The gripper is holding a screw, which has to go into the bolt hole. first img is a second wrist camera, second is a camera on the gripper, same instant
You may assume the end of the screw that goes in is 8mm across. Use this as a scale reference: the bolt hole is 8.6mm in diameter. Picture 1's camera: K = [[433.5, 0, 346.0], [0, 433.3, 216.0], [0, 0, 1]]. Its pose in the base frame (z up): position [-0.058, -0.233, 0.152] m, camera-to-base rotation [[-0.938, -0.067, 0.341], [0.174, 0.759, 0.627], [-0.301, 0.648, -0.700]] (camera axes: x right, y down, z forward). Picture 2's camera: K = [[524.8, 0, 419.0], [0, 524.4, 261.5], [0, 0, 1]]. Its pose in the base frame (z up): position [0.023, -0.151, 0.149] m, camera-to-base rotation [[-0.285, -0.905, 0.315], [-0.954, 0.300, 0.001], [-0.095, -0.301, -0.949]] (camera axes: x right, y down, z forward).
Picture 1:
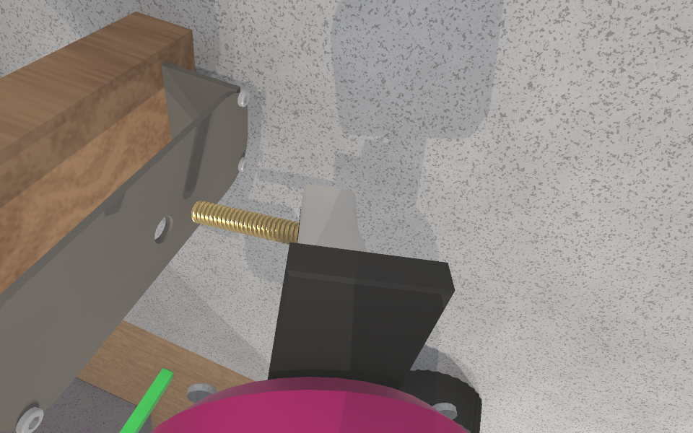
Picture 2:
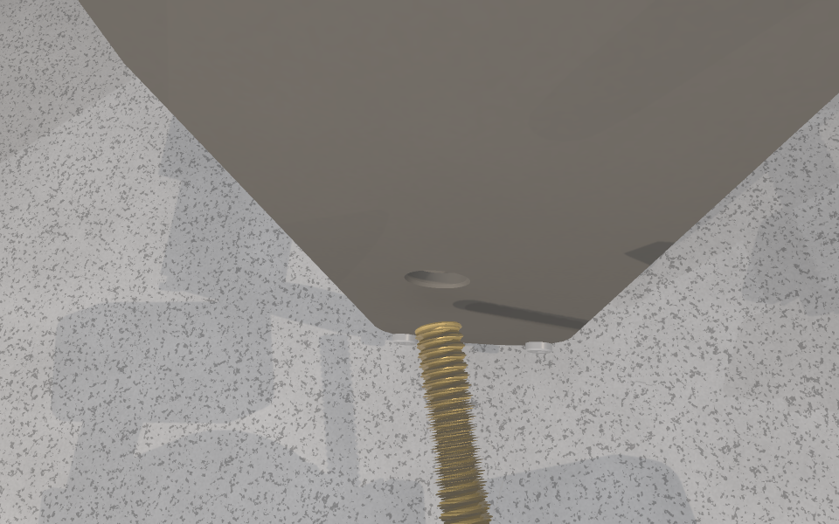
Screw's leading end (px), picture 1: (197, 211)
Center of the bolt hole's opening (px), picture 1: (164, 229)
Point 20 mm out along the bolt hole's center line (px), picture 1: (220, 251)
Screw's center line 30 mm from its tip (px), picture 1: (277, 229)
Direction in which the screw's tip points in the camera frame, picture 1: [-0.95, -0.20, 0.25]
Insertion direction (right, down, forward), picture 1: [-0.94, -0.33, 0.09]
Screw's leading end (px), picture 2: (437, 326)
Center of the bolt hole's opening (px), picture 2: (437, 279)
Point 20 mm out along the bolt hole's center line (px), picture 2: (427, 423)
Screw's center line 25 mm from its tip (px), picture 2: (461, 491)
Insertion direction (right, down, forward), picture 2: [0.08, -0.95, 0.29]
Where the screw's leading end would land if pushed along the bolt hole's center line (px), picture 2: (439, 299)
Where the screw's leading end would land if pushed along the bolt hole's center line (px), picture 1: (185, 206)

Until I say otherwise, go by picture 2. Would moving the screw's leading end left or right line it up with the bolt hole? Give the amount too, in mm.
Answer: Left, 1 mm

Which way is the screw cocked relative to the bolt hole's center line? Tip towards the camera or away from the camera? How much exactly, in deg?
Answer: Away, 2 degrees

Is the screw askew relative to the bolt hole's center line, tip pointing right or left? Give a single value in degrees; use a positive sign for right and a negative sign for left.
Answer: -12

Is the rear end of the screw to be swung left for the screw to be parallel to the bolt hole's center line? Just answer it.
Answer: Yes

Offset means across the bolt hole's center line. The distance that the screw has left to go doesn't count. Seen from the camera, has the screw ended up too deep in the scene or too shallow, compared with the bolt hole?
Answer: Too deep

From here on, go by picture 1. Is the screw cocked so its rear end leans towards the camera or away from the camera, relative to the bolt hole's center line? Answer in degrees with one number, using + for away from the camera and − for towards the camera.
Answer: -10

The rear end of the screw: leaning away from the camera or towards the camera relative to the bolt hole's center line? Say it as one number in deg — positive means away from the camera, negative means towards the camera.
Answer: -10
